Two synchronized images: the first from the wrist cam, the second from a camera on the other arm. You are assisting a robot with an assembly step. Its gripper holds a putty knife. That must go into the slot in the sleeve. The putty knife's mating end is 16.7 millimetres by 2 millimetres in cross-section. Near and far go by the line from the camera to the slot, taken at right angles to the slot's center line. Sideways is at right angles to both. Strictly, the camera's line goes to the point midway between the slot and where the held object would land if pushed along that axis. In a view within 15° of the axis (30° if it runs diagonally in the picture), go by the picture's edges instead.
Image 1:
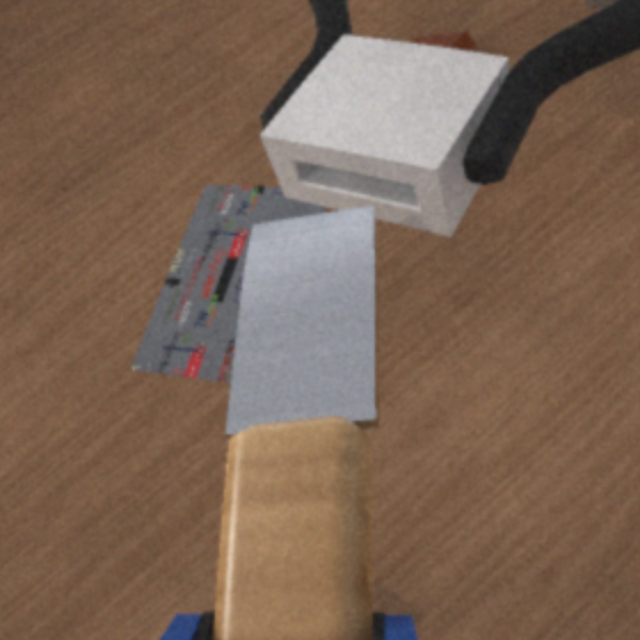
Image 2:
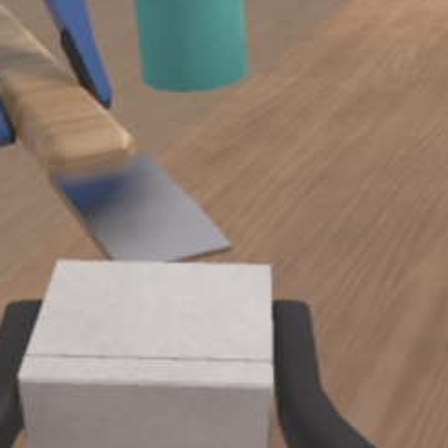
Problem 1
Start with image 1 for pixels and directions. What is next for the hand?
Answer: Tilt the putty knife's back end 22 degrees left and 19 degrees farther from the camera, pivoting on its tip. Move the putty knife 2 mm right. Then slide it straight in.
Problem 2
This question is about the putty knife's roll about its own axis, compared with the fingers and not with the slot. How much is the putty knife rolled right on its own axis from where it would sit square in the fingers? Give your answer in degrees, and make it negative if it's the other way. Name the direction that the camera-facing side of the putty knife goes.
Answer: -10
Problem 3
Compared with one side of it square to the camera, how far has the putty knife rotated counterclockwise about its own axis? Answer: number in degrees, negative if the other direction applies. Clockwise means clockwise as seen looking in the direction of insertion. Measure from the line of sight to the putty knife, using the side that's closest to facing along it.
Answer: 17
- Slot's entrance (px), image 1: (353, 184)
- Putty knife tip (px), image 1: (313, 217)
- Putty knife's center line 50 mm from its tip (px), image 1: (295, 587)
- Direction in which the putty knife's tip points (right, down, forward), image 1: [-0.02, -0.82, 0.57]
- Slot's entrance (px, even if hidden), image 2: (164, 303)
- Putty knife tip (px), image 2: (178, 261)
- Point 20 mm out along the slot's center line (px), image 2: (175, 230)
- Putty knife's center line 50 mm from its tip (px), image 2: (62, 126)
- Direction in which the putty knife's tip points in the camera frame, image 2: [0.44, 0.42, -0.80]
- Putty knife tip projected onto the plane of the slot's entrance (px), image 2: (174, 294)
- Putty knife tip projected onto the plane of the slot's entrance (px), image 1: (343, 174)
